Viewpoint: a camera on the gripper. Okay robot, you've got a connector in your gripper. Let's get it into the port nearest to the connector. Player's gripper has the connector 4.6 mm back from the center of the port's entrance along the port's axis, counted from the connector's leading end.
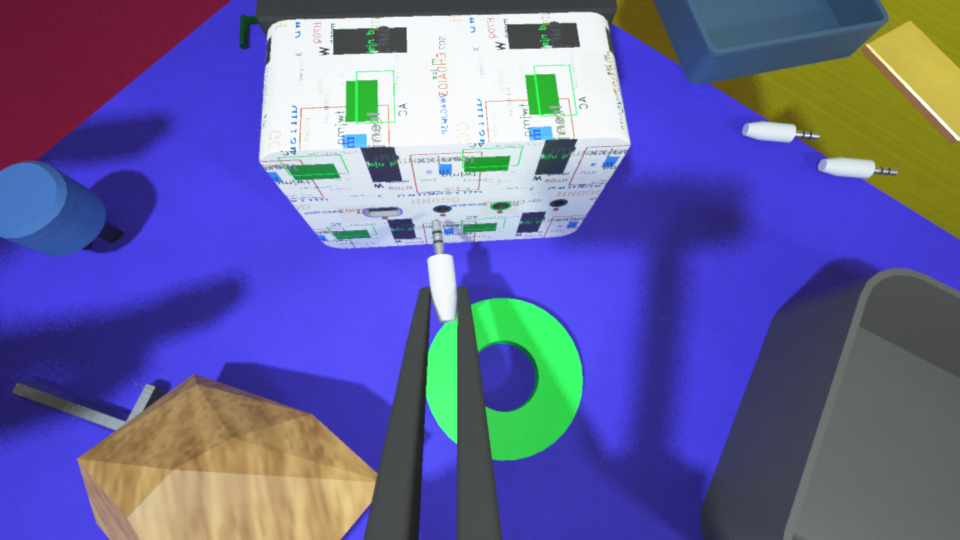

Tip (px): (435, 221)
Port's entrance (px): (442, 209)
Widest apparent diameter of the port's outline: 12 px
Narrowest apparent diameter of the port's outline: 5 px
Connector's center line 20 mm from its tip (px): (442, 275)
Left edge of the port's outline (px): (436, 209)
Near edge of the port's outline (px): (442, 206)
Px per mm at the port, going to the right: 2.8
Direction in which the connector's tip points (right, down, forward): [-0.13, -0.95, 0.28]
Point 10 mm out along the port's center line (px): (443, 235)
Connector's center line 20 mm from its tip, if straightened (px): (438, 275)
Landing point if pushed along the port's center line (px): (435, 209)
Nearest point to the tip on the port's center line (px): (442, 220)
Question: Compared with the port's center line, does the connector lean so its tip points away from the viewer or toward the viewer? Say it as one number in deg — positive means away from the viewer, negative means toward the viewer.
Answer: 0
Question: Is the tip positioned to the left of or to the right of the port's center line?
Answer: Left
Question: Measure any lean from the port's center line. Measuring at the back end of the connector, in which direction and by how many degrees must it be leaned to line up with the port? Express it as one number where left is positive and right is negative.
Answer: +3°
